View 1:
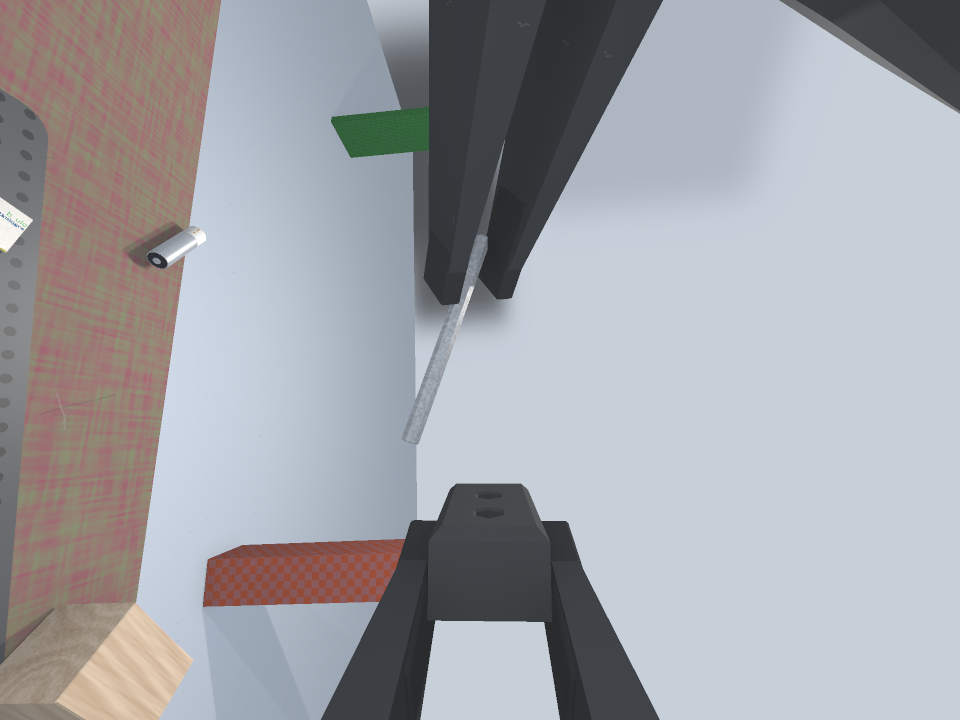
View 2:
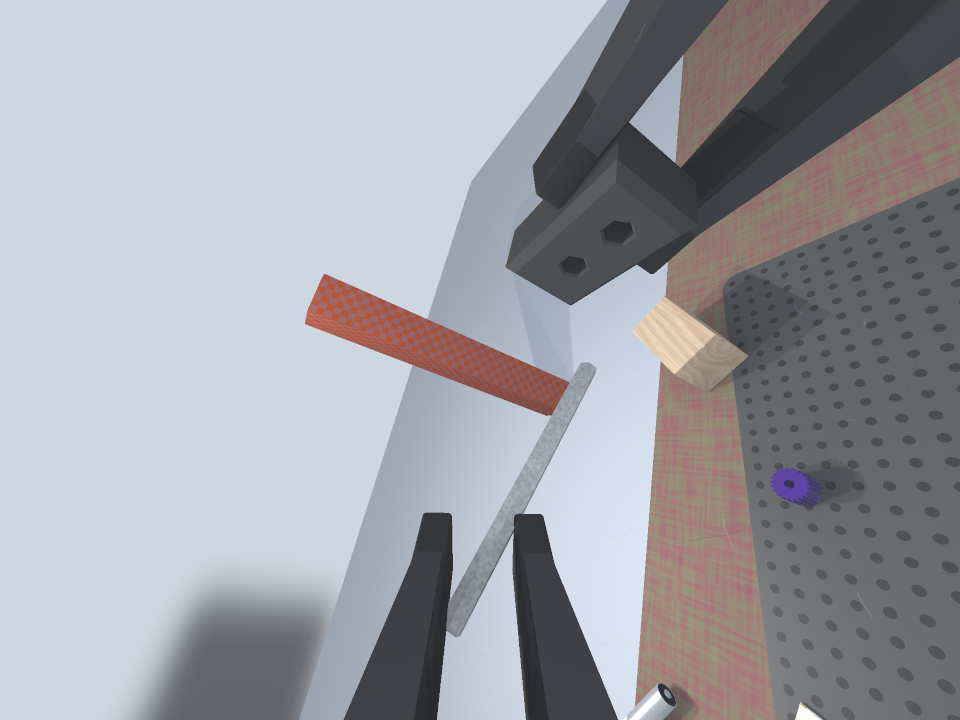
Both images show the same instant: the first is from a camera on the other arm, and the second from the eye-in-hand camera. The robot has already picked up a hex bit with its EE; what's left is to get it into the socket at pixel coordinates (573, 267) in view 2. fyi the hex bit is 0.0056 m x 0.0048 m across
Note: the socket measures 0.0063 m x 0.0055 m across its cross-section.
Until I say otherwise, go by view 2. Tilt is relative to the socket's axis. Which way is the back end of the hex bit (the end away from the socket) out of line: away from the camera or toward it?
Toward it

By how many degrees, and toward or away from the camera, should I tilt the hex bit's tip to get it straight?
7 degrees, toward the camera.

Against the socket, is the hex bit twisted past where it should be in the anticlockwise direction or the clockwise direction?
clockwise

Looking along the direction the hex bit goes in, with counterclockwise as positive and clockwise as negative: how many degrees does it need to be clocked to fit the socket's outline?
21°

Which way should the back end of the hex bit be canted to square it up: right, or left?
It should be canted right.

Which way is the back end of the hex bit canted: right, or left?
It's canted left.

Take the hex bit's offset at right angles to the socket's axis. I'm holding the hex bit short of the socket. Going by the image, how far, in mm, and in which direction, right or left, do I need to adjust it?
6.7 mm, left

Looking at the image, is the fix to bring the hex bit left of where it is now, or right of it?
The fix is to bring it left.

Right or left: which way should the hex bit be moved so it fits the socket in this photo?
left

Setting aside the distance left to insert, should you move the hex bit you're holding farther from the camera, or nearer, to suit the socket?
Nearer

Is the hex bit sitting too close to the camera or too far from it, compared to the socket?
Too far
